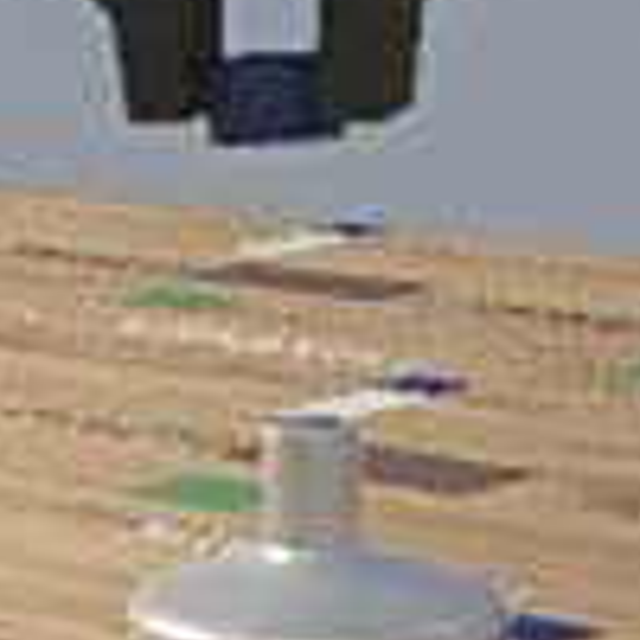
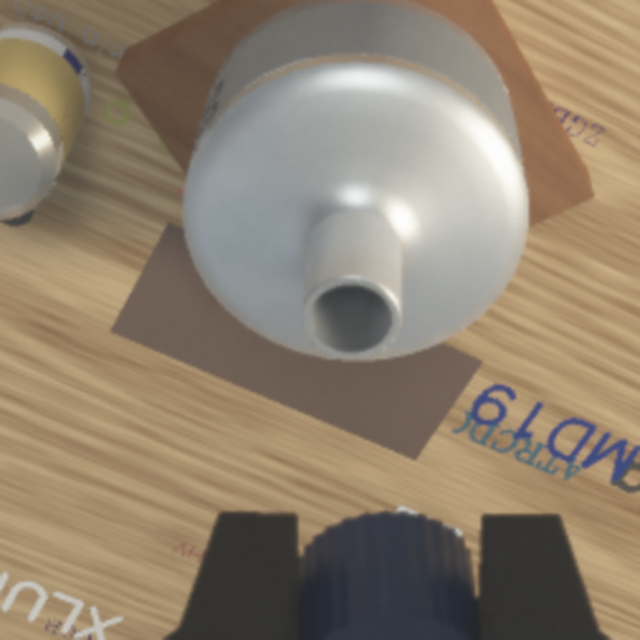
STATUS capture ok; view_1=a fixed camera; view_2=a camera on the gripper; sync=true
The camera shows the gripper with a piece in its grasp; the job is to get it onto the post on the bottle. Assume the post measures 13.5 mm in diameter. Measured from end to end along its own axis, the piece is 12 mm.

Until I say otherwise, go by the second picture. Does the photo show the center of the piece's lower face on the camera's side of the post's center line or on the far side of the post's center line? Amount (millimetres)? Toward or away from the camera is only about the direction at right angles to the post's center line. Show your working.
The second picture: leading end at (384,566), post at (350,319)
The first picture: leading end at (276,142), post at (310,422)
Let g be the gap along the axis, d the offset away from the second picture's camera, and s the offset to the right in the second picture
s ≈ 4.8 mm
In the second picture it looks 26.4 mm out along the axis: 0.59 g + 0.81 d - 0.02 s = 26.4
In the first picture it looks 38.7 mm out along the axis: 0.98 g + 0.19 d + 0.05 s = 38.7
Solving: g = 38.3 mm, d = 4.8 mm
So: Far side, 4.8 mm
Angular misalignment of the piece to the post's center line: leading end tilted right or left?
Left
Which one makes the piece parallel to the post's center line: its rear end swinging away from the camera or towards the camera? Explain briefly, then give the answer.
If it were straight, the piece would be seen about 45° from end-on
It's seen about 55° from end-on
Its rear end leans 55 - 45 = 10° away from the camera, so its leading end points towards the camera
So: Towards
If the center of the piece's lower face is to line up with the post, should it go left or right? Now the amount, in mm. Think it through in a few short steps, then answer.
Leading end at (384,566), post at (350,319)
Gap along the axis ≈ 38.2 mm
Pushed straight on, it lands at (385,350)
Its miss has a component of 35.8 px right
Scale that way ≈ 7.43 px/mm
Offset = 35.8 / 7.43 = 4.8 mm
So: Left, 4.8 mm
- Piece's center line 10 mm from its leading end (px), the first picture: (272,71)
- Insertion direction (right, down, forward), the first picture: [0.04, 1.00, 0.04]
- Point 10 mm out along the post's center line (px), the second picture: (348,366)
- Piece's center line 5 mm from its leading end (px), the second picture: (387,608)
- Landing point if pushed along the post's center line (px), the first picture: (286,414)
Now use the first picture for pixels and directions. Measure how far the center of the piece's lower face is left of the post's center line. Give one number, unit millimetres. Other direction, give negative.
3.3
